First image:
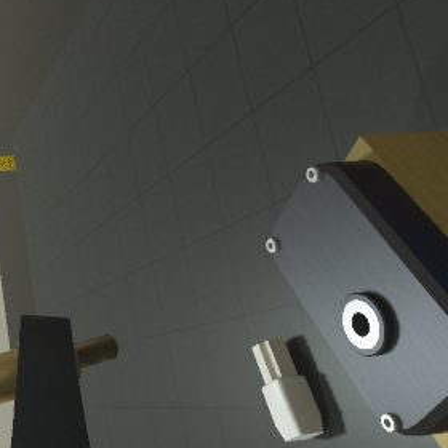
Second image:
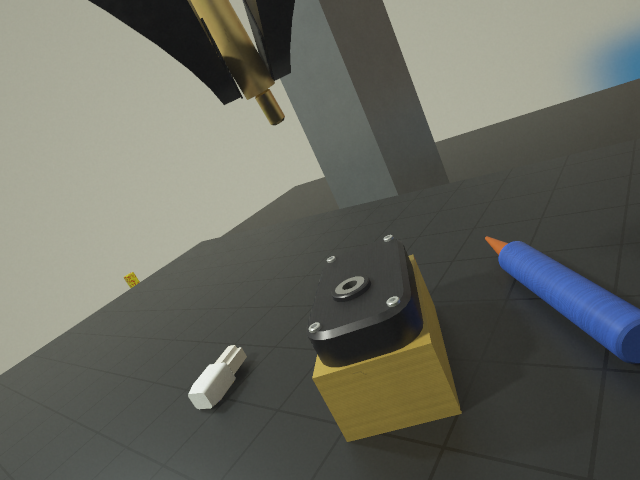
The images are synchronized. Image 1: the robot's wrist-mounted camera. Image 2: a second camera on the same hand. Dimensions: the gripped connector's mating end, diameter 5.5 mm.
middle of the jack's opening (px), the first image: (360, 324)
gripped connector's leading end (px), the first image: (114, 345)
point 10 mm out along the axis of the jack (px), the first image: (322, 328)
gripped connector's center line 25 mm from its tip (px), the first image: (11, 375)
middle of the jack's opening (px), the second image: (349, 285)
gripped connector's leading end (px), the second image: (279, 122)
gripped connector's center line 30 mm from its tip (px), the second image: (226, 32)
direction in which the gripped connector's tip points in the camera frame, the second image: [0.48, 0.77, 0.42]
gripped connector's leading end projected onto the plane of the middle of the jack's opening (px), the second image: (355, 283)
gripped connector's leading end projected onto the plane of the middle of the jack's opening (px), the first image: (365, 319)
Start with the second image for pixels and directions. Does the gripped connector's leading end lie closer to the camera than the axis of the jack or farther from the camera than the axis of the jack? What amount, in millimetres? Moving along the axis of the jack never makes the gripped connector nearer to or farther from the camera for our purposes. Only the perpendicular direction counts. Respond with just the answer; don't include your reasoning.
closer, 0.8 mm
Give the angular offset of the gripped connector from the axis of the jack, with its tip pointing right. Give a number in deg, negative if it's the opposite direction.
5
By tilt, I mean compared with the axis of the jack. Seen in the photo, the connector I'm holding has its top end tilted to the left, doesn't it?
Yes
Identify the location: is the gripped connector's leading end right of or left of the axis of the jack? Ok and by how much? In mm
right, 2.1 mm
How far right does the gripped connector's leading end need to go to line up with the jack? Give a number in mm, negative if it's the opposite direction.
-2.1
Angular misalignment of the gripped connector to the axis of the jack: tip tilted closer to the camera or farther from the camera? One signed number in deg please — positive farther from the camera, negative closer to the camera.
8
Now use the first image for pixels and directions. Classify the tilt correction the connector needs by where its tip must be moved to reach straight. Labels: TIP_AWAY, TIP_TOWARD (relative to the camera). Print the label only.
TIP_TOWARD
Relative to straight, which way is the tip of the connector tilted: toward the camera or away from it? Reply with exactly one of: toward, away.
away
